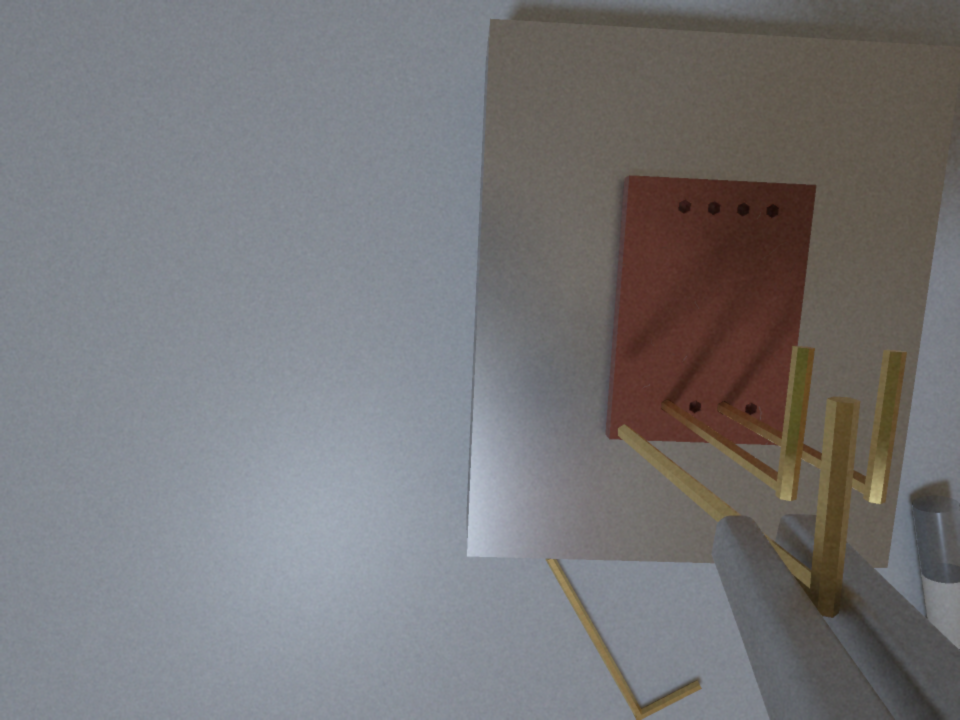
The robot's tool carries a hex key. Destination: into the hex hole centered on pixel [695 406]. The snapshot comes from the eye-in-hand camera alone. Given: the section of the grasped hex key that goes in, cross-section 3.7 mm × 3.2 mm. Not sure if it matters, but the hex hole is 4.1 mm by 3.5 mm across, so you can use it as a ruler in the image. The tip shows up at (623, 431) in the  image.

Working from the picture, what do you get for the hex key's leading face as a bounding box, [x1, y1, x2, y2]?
[617, 424, 630, 437]
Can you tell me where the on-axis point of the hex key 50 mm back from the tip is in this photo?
(721, 512)
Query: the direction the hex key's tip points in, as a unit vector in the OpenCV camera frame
[-0.14, -0.18, 0.97]
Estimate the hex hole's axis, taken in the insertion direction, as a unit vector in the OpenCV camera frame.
[-0.03, -0.15, 0.99]
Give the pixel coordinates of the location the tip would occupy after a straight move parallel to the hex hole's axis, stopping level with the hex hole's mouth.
(596, 403)
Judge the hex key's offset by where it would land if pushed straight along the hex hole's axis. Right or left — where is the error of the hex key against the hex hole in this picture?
Left
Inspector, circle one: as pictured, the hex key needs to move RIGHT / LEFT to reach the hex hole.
Right
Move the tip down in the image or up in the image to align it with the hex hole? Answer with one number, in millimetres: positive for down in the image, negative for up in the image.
1.3
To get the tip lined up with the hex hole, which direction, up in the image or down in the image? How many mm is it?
Down, 1.3 mm
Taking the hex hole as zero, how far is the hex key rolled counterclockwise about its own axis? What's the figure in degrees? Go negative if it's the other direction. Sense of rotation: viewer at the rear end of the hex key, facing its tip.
3.4
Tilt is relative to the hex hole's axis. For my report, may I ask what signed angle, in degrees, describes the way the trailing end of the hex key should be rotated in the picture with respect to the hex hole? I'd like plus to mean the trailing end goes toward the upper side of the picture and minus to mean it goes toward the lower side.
+2.0°
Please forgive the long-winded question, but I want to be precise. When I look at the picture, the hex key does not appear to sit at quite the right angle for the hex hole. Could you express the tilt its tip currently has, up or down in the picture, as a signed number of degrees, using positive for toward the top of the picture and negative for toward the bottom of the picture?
+2.0°
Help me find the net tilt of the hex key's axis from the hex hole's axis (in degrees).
6.3°
